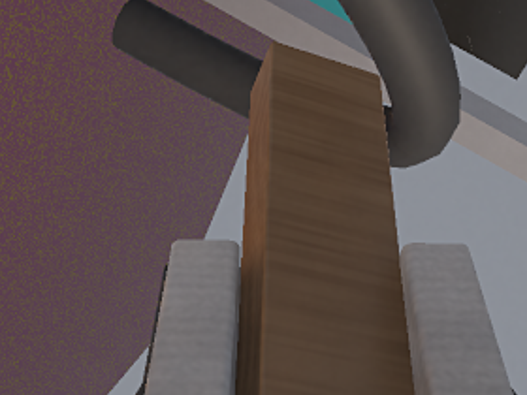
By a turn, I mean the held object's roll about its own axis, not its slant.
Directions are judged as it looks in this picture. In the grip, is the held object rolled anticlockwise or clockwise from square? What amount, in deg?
Clockwise, 19.0 degrees
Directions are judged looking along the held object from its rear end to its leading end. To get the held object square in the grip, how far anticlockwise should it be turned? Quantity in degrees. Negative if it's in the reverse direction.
+19.0
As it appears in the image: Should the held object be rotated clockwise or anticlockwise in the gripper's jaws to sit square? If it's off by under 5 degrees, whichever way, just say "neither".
Anticlockwise
